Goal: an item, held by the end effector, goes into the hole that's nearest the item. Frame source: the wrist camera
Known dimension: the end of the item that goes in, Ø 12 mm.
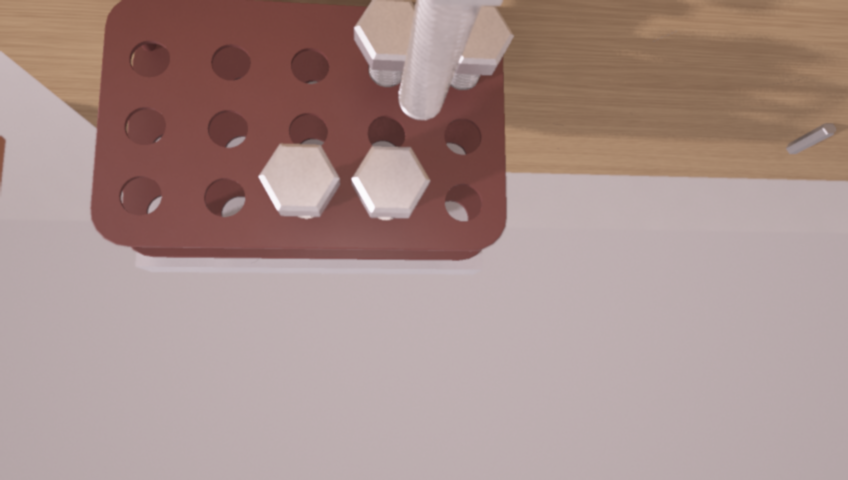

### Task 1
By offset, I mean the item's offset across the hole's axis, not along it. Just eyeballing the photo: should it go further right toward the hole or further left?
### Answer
It should go further left.
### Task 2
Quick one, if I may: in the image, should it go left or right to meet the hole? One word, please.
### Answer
left
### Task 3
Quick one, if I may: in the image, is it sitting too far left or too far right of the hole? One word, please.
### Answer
right
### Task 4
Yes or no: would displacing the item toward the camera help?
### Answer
No
